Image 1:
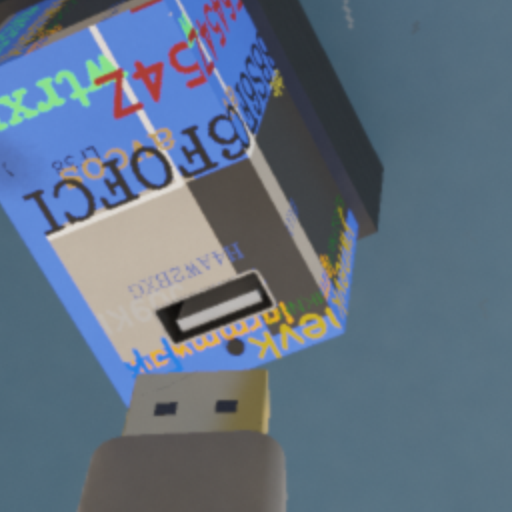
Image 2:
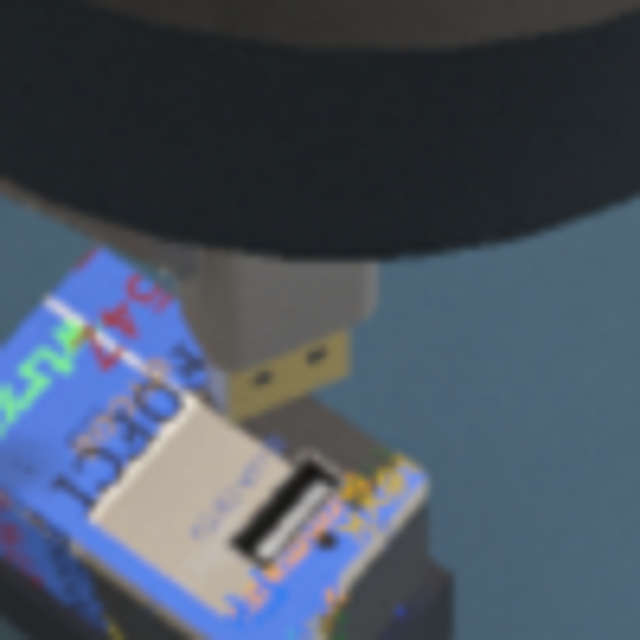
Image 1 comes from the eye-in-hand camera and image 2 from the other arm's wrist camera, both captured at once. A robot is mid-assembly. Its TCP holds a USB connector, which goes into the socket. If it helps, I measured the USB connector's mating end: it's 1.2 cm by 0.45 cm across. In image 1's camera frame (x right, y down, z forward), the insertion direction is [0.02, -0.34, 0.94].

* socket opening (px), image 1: [214, 308]
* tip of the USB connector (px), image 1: [203, 390]
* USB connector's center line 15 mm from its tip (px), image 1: [186, 501]
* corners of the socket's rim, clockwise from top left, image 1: [153, 310], [255, 270], [275, 306], [174, 345]
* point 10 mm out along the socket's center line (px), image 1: [197, 362]
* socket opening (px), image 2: [285, 512]
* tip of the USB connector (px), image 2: [277, 381]
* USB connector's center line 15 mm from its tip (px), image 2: [277, 286]
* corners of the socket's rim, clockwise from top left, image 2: [306, 453], [344, 480], [265, 571], [227, 544]
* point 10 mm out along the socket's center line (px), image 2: [278, 464]
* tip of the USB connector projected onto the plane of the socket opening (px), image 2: [292, 476]
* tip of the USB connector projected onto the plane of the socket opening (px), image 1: [234, 283]
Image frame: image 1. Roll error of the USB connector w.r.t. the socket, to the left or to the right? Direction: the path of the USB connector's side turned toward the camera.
right
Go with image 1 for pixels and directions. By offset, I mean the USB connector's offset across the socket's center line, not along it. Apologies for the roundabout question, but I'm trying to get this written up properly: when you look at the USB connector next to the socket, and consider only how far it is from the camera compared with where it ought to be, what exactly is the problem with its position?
It's too close to the camera
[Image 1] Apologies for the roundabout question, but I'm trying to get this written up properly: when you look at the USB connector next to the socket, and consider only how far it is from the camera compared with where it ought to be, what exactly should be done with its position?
Move it farther from the camera
